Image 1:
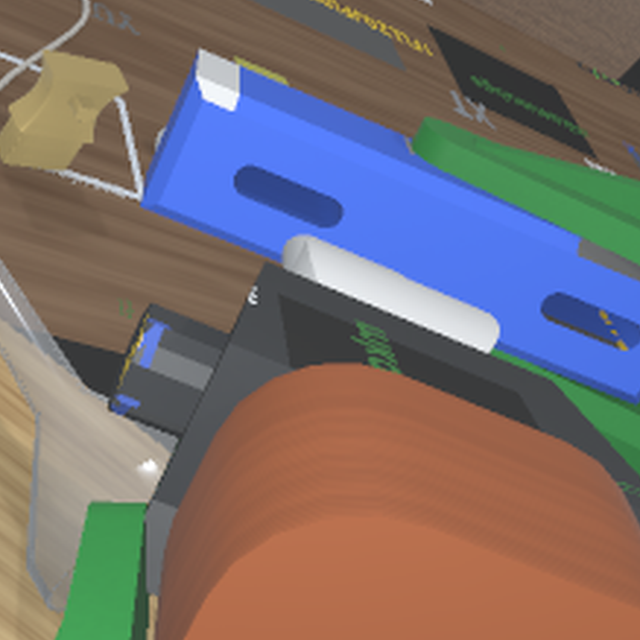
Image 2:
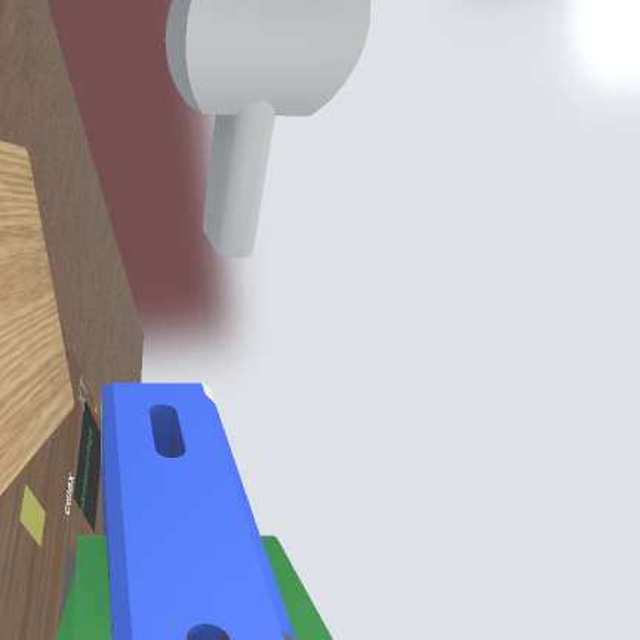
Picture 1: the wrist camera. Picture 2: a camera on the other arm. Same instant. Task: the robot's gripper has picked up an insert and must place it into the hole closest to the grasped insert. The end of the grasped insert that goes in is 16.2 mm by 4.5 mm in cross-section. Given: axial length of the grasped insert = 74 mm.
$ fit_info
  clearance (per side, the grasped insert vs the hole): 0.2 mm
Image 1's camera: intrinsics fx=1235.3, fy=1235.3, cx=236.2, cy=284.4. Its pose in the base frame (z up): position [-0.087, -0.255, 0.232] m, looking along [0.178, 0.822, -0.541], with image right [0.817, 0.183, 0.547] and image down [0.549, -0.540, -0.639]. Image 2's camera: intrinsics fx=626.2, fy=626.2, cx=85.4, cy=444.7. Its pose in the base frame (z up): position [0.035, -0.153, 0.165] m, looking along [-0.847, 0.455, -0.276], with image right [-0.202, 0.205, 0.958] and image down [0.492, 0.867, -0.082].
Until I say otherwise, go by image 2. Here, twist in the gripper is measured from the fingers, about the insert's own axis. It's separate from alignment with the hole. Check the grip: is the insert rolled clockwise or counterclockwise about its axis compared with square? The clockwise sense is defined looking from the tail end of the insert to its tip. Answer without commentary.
clockwise
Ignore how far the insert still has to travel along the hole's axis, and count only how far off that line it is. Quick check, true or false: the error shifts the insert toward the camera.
True
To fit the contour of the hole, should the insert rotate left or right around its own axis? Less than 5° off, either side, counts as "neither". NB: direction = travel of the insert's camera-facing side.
neither
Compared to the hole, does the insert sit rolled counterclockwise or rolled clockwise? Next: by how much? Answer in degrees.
0°
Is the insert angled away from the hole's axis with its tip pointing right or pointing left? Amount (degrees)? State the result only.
left, 1°
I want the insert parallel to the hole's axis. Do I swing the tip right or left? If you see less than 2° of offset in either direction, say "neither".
neither
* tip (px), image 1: (347, 270)
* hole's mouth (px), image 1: (288, 197)
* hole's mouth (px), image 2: (166, 429)
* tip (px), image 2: (225, 240)
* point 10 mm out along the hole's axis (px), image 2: (171, 375)
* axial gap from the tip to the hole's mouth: 32 mm
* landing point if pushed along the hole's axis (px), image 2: (201, 442)
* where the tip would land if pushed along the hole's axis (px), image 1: (329, 176)
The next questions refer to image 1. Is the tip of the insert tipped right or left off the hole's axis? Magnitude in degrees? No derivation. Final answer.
0°
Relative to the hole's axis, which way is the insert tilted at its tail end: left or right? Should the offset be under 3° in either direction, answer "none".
none
